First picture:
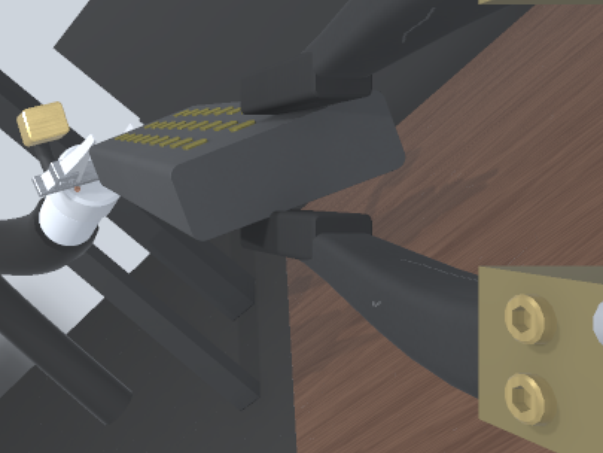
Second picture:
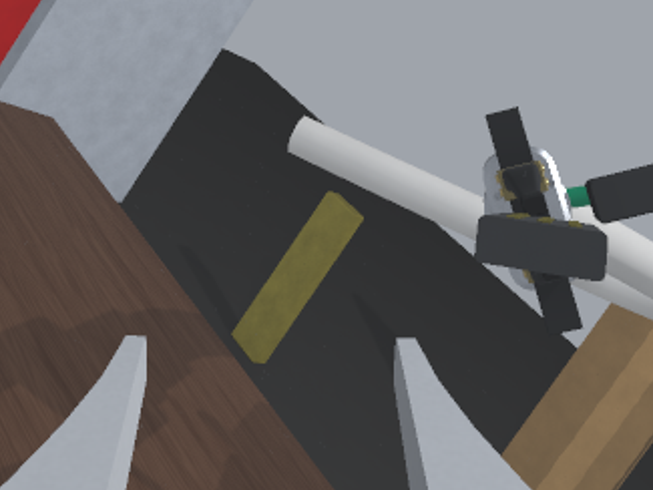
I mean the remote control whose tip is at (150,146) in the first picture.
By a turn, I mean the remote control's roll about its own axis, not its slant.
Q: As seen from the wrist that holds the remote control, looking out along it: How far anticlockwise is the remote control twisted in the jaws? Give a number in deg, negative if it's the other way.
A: 22

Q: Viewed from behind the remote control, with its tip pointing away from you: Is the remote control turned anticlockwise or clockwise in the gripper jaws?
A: Anticlockwise
